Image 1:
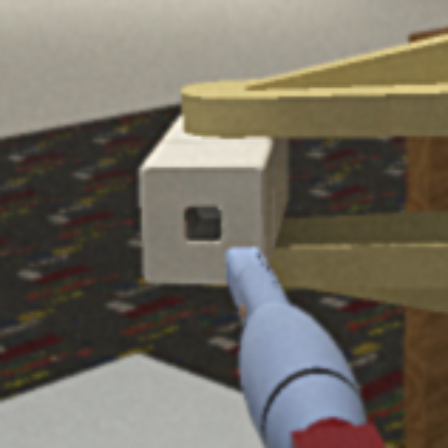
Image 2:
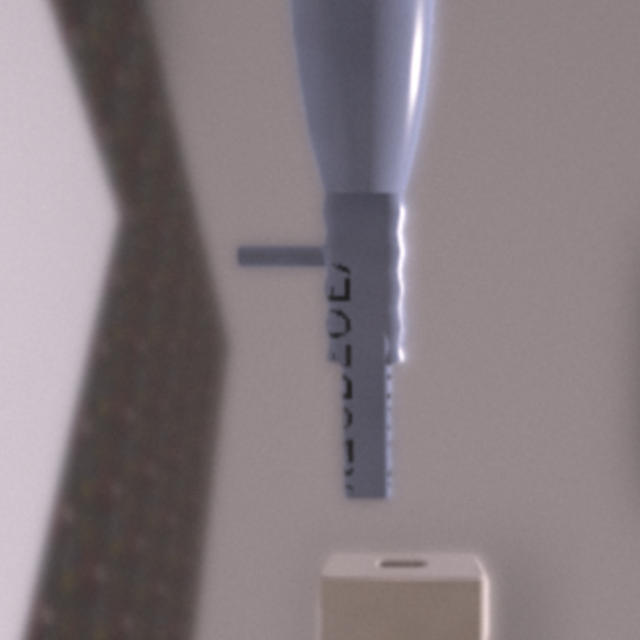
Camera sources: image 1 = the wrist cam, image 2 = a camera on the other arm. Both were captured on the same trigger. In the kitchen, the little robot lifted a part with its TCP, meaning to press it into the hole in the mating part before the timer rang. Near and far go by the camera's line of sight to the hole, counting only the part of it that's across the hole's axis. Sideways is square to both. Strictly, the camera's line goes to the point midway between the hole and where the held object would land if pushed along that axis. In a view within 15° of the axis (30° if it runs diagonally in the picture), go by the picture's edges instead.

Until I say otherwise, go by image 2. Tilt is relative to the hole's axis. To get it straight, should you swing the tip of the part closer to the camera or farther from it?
closer

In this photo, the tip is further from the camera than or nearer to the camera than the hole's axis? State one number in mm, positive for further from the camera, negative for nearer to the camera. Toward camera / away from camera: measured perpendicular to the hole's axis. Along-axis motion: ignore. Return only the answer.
-5

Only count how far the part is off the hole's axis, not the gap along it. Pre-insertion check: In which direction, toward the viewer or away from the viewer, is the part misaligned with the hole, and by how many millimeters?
Toward the viewer, 5 mm

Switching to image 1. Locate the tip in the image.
[243, 264]

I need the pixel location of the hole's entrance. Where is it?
[203, 224]

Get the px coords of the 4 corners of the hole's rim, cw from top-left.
[184, 207], [221, 207], [222, 242], [185, 242]

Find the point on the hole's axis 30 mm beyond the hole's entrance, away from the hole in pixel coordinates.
[162, 308]

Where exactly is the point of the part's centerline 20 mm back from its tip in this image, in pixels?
[269, 323]

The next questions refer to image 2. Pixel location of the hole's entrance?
[402, 563]

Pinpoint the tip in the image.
[368, 493]

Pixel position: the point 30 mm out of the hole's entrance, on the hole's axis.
[402, 205]

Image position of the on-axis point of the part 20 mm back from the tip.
[364, 234]

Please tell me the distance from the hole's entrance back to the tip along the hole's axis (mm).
7

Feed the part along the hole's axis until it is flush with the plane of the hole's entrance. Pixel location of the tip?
[368, 572]

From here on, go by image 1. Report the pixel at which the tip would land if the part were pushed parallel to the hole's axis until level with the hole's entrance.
[248, 248]

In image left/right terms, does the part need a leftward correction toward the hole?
Yes

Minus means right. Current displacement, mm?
-6 mm
